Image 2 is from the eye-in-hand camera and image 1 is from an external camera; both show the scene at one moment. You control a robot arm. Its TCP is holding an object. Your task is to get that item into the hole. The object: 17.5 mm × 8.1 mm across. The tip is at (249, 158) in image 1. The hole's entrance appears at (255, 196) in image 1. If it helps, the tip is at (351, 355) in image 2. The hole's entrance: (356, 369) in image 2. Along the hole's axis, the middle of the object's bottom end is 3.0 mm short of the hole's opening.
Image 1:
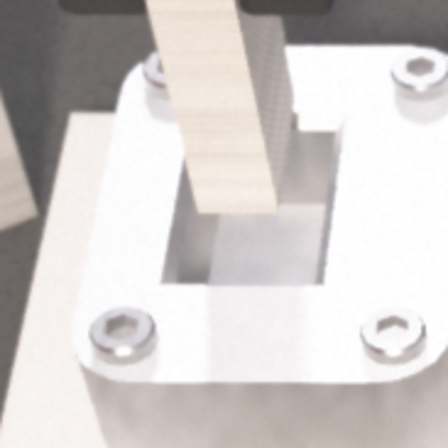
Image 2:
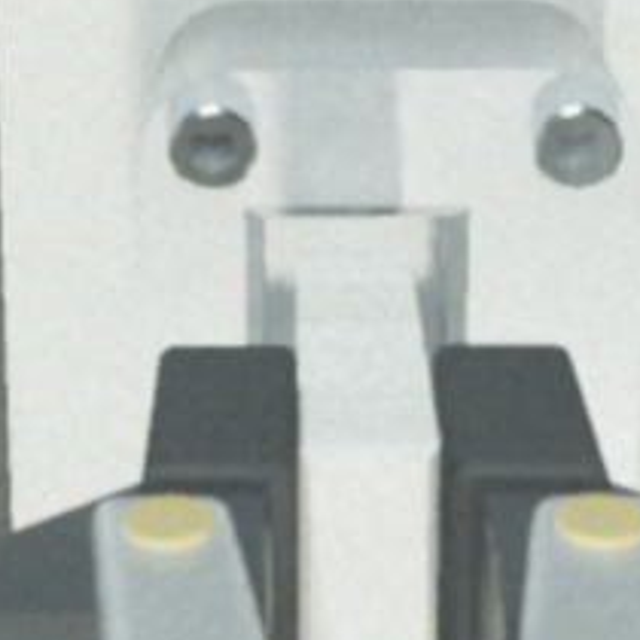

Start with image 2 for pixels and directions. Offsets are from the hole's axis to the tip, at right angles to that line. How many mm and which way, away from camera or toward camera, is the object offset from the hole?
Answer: 2.5 mm toward the camera.
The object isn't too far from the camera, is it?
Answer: No, it isn't.
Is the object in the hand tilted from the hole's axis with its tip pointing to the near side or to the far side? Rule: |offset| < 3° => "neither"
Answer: neither
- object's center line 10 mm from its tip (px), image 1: (232, 83)
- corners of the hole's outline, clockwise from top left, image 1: (201, 119), (333, 120), (312, 276), (173, 276)
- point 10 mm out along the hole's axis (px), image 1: (239, 122)
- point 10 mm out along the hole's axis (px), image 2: (360, 427)
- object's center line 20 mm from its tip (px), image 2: (360, 482)
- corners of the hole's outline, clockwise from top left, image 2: (262, 223), (451, 223), (446, 510), (263, 510)
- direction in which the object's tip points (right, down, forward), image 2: [-0.01, -0.24, 0.97]
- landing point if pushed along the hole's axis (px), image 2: (349, 339)
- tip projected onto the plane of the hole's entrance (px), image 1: (253, 179)
